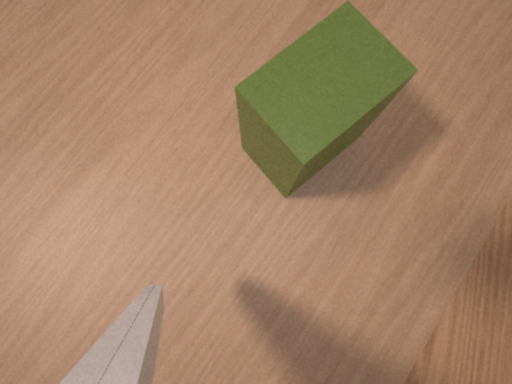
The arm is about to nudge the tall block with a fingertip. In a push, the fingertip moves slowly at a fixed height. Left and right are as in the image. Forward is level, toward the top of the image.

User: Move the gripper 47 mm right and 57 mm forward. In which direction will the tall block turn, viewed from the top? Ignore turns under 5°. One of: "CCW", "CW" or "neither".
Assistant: neither

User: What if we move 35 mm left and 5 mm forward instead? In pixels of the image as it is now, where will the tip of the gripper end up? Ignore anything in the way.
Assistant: (53, 276)

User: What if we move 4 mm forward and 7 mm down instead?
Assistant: (163, 278)

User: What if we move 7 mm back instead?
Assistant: (155, 315)

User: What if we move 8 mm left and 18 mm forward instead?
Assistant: (136, 238)

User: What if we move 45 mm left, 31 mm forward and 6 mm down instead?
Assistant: (43, 205)
